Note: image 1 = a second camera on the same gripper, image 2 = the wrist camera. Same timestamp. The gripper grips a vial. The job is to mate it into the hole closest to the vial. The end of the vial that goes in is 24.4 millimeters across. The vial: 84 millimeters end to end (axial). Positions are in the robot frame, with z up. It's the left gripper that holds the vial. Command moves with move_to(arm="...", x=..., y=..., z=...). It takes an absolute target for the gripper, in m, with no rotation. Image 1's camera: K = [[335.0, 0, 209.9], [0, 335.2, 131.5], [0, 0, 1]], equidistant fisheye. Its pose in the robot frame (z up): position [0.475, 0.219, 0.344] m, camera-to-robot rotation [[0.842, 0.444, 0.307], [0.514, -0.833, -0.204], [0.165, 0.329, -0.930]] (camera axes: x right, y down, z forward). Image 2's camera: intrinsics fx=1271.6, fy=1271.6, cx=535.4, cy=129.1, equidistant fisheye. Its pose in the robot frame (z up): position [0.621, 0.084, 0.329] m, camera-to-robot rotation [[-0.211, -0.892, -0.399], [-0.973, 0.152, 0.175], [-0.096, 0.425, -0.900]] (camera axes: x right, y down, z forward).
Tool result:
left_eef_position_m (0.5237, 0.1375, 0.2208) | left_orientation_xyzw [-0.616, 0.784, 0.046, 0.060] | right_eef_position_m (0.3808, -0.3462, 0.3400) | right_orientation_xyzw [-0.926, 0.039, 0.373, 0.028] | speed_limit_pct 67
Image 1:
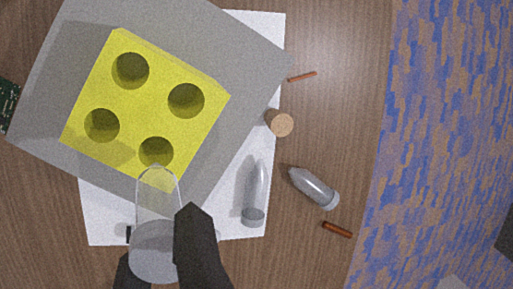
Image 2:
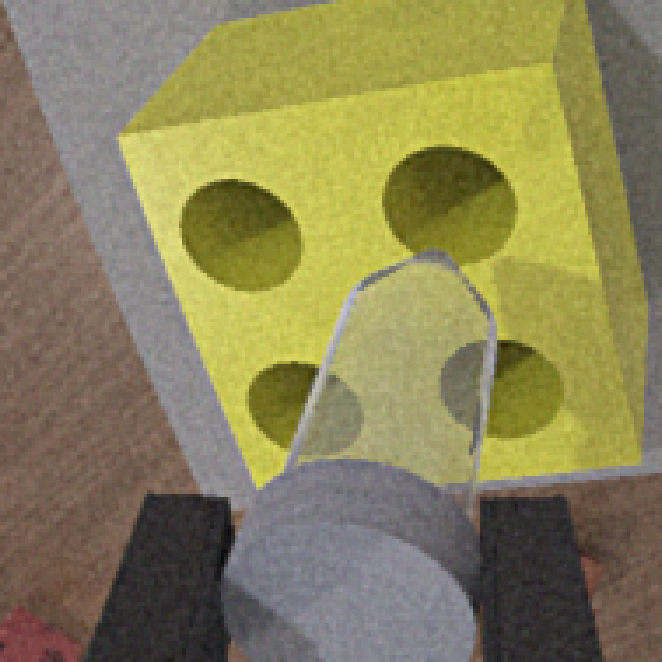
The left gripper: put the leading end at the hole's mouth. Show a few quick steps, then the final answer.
Now at (0.5237, 0.1375, 0.2208)
Move by (0.0000, 0.0010, -0.0206)
x: 0.5237 + 0.0000 = 0.5237
y: 0.1375 + 0.0010 = 0.1385
z: 0.2208 - 0.0206 = 0.2002
So: move_to(arm="left", x=0.5237, y=0.1385, z=0.2002)
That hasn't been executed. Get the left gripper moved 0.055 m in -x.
move_to(arm="left", x=0.4687, y=0.1375, z=0.2208)
